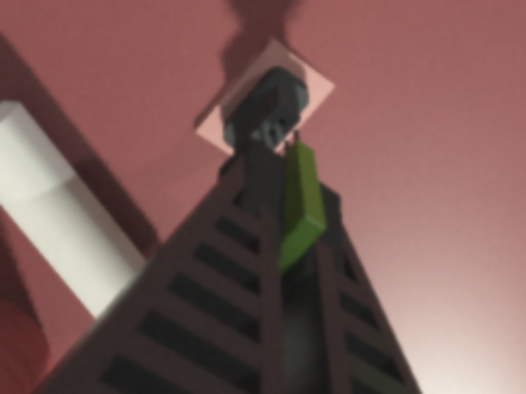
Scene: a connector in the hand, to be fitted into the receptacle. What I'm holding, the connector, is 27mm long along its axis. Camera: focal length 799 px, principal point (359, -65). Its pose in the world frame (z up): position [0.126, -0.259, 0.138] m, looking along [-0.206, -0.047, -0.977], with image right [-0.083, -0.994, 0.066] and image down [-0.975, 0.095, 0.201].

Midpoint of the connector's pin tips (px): (281, 148)
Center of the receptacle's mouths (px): (267, 138)
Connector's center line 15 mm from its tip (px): (285, 199)
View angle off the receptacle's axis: 29°
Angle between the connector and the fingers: 7°
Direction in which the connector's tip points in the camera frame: [-0.13, -0.26, 0.96]
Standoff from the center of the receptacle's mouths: 1.2 mm
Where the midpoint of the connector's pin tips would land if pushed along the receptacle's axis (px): (281, 144)
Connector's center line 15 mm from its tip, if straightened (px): (285, 199)

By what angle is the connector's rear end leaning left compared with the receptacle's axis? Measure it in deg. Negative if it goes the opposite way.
0

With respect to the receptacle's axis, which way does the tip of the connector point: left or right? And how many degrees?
0°

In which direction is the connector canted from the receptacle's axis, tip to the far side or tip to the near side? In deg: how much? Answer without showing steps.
0°

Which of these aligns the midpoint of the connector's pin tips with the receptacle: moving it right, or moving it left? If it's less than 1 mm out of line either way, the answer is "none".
Left

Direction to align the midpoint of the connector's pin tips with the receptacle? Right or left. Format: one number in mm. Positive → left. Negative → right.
+2.3

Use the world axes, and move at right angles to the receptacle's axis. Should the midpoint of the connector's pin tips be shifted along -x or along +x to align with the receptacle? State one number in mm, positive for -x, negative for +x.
-1.5

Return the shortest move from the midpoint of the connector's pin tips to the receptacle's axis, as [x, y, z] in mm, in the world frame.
[1.5, 2.3, 0.2]

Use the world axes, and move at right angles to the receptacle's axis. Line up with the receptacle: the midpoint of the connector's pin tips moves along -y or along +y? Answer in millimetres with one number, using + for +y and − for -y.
+2.3

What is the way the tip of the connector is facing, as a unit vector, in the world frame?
[0.06, 0.06, -1.00]

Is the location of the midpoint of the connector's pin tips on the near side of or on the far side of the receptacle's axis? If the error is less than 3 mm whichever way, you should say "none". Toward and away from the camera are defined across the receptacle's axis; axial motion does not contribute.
none
